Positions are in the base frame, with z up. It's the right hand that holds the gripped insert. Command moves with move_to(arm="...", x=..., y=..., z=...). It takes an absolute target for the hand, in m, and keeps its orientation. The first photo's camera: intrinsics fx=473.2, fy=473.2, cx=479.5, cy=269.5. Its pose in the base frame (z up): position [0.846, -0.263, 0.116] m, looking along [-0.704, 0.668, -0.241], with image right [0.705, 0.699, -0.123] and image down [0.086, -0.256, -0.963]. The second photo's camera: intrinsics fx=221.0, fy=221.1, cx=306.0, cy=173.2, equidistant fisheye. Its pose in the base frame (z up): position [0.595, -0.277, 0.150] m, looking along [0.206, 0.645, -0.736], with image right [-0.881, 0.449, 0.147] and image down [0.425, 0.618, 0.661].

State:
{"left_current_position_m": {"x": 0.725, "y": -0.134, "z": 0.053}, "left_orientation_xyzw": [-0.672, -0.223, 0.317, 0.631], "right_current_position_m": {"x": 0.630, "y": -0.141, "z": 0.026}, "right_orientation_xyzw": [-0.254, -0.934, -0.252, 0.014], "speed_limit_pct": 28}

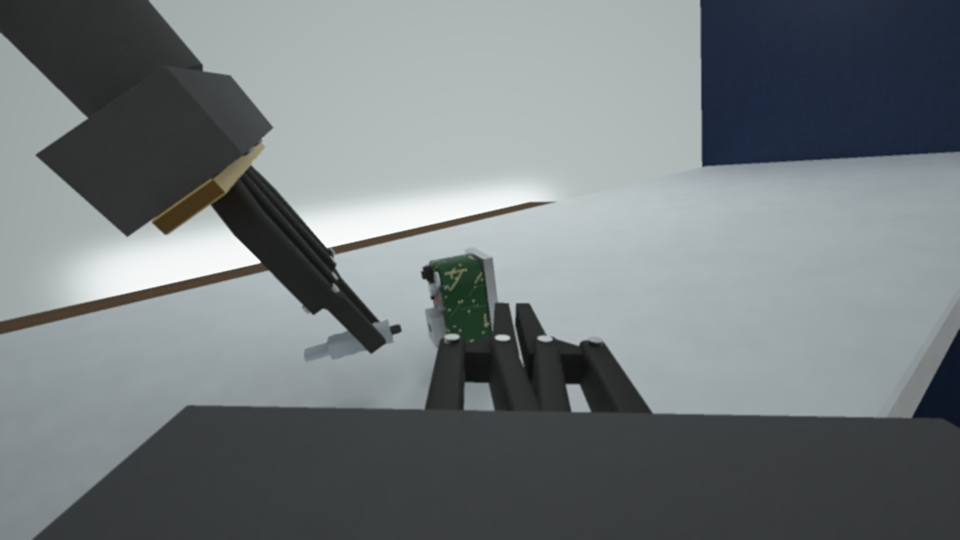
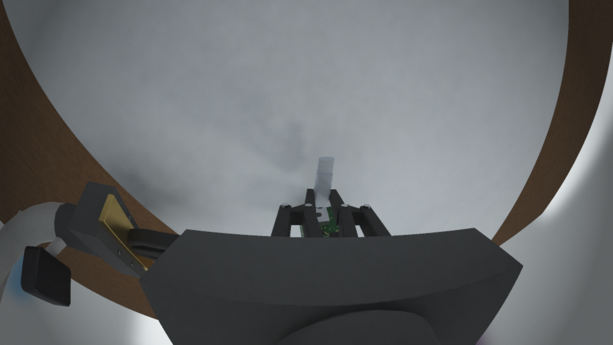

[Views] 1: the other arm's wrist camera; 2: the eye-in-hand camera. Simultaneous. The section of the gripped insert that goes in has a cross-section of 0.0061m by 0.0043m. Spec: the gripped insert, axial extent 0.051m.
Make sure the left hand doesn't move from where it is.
move_to(arm="left", x=0.725, y=-0.134, z=0.053)
